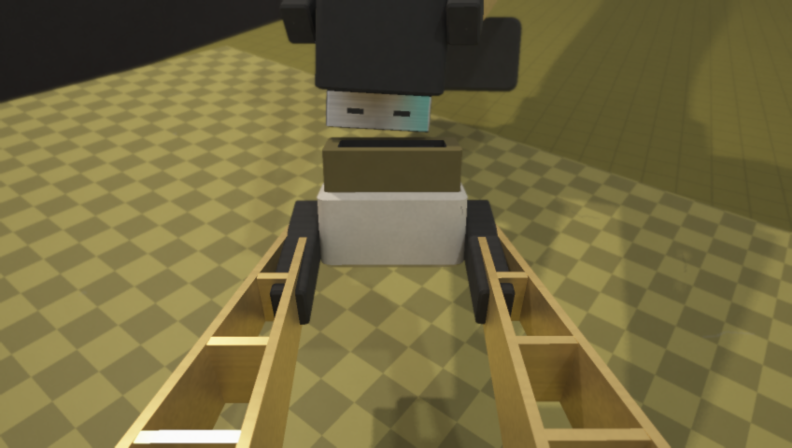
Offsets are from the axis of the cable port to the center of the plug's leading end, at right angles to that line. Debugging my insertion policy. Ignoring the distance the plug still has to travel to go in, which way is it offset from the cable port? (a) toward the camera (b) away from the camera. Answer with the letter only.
b

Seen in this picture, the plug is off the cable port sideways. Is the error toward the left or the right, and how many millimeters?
Toward the left, 3.1 mm

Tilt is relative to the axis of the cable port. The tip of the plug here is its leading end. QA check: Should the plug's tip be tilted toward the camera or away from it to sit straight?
The tip should be tilted 5° away from the camera.

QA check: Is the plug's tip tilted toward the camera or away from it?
The tip is tilted 5° toward the camera.

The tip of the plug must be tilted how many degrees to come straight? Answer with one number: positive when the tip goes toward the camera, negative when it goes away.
-5°

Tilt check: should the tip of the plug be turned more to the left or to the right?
right
